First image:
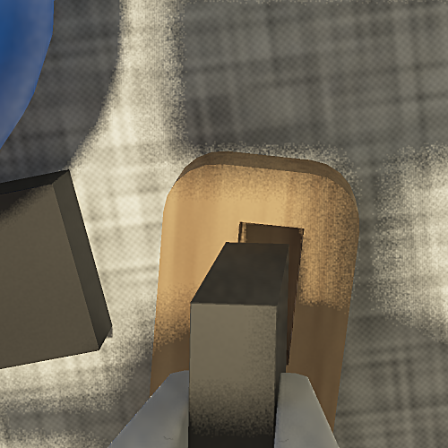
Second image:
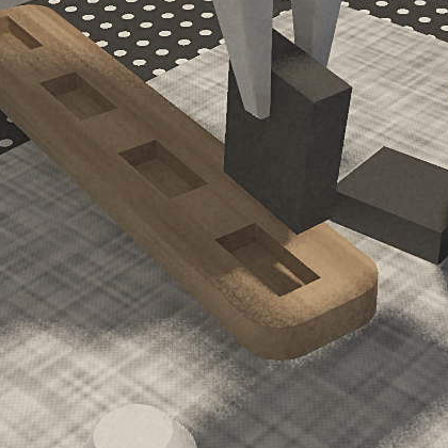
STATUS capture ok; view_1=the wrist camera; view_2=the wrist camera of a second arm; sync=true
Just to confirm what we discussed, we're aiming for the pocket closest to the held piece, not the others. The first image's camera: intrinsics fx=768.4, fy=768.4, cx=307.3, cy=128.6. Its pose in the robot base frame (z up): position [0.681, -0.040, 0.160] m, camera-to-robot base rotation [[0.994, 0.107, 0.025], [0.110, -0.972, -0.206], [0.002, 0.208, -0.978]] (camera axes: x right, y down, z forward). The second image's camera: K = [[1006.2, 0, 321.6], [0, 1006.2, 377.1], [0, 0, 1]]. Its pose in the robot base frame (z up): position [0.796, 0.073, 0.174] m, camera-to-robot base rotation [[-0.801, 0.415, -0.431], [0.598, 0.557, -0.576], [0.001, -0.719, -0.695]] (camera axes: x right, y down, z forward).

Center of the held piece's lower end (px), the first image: (255, 322)
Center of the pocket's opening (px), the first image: (264, 294)
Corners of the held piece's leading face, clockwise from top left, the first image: (225, 241), (289, 243), (285, 401), (222, 399)
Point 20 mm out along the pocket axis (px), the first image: (258, 341)
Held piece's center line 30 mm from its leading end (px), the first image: (237, 390)
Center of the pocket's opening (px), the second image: (266, 258)
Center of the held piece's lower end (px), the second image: (276, 194)
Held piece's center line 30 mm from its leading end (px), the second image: (287, 90)
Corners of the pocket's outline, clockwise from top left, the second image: (214, 239), (254, 222), (321, 277), (279, 297)
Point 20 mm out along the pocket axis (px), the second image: (263, 194)
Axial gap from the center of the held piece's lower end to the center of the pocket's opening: 22 mm
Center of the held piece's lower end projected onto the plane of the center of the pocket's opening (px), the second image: (279, 265)
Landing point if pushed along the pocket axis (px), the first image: (262, 273)
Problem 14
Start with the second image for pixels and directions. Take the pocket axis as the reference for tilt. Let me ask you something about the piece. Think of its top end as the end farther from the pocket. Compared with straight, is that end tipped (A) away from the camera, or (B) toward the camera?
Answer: B
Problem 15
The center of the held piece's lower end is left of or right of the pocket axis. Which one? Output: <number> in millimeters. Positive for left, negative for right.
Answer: -3
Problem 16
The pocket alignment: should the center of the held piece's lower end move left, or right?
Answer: Left
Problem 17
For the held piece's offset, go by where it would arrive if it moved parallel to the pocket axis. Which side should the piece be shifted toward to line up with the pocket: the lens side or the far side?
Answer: the far side
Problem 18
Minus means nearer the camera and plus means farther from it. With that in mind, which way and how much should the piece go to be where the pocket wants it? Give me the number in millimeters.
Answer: +3 mm
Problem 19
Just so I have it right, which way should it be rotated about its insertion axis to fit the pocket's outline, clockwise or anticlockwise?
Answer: Clockwise
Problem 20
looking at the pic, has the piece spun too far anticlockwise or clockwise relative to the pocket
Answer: anticlockwise
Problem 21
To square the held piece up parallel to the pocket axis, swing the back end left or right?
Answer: Left
